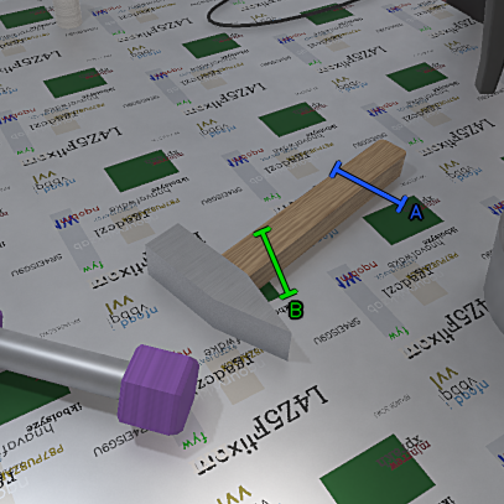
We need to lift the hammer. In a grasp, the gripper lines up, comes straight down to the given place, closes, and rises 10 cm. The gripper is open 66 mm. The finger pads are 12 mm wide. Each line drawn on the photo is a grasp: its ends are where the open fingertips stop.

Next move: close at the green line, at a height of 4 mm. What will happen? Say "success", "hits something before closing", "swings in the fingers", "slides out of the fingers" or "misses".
swings in the fingers
